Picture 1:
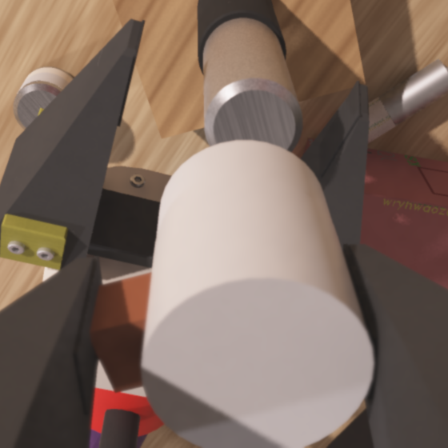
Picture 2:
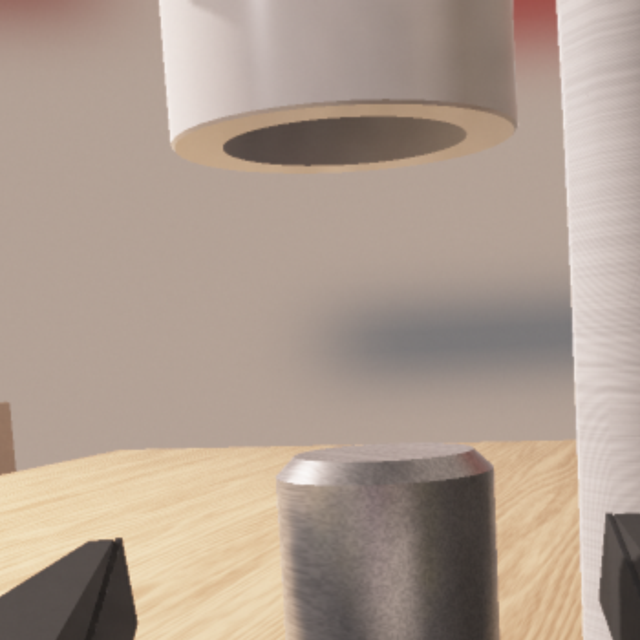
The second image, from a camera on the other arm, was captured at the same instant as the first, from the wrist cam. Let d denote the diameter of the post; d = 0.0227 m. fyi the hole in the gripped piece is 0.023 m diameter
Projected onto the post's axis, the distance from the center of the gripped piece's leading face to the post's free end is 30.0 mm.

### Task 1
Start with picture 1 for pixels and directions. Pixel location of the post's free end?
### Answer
(254, 129)
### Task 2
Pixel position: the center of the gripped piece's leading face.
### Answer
(242, 216)
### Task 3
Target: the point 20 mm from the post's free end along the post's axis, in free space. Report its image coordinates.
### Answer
(260, 168)
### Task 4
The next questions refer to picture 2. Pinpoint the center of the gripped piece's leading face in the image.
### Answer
(345, 143)
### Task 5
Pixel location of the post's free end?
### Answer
(383, 451)
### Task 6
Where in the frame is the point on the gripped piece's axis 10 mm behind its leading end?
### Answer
(338, 33)
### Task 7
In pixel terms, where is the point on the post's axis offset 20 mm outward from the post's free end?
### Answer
(374, 255)
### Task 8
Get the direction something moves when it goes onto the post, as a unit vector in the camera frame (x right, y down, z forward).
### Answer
[0.05, 0.99, 0.14]
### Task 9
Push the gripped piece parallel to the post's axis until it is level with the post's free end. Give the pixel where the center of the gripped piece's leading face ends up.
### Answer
(361, 459)
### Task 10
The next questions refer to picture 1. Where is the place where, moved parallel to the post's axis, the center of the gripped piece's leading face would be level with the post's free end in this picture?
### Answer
(236, 151)
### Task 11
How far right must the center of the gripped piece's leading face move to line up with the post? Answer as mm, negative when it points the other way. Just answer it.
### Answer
5
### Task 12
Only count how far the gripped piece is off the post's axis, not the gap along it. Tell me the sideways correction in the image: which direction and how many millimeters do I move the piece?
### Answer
Right, 5 mm
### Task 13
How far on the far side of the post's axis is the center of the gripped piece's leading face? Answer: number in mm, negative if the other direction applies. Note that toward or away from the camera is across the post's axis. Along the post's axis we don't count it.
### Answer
5
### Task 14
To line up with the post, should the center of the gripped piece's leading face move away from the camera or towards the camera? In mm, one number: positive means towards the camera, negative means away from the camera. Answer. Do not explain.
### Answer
5
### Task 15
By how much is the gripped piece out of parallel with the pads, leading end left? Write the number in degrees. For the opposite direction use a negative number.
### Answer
0
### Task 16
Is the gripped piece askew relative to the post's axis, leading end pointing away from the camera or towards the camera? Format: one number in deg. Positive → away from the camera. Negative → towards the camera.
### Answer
1
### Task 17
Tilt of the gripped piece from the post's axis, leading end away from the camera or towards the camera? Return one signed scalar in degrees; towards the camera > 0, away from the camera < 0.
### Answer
-1
